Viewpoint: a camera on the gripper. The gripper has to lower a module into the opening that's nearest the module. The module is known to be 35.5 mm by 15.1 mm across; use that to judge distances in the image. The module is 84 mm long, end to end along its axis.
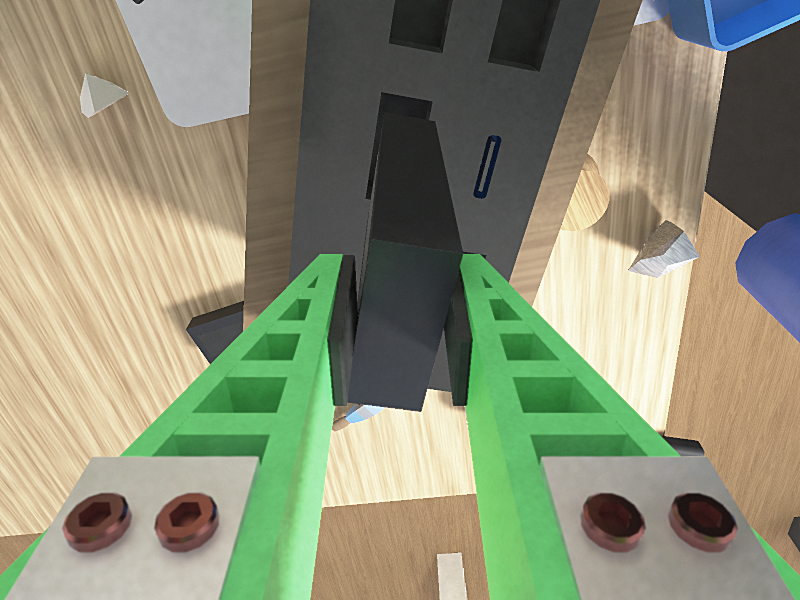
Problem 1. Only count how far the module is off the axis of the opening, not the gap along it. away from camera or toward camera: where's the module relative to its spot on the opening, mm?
toward camera, 0.6 mm
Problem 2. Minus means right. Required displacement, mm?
0.7 mm
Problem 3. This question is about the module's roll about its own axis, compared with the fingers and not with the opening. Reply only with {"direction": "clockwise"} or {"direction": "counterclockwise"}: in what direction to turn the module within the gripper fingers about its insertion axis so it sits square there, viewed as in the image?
{"direction": "counterclockwise"}
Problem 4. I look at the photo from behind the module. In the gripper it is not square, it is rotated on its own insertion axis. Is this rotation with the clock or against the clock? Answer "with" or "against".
with
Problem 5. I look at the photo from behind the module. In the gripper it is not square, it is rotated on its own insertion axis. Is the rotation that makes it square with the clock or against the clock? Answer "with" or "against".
against
